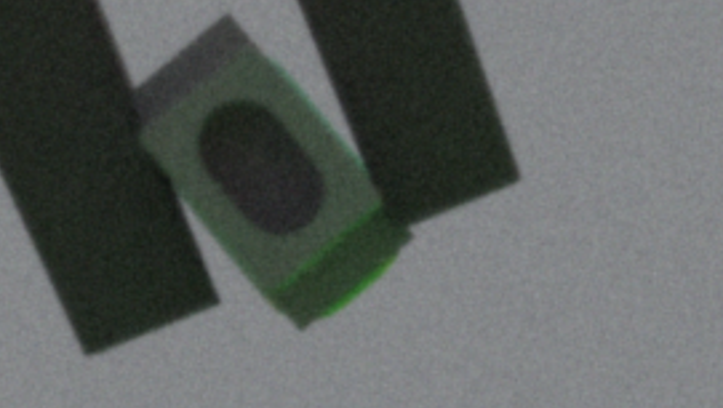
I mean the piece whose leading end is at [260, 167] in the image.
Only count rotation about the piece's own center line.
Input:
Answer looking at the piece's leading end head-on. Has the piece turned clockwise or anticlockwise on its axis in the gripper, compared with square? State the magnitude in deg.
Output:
Anticlockwise, 18 deg

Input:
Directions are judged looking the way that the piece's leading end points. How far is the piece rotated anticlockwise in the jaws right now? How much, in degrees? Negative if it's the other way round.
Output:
-18
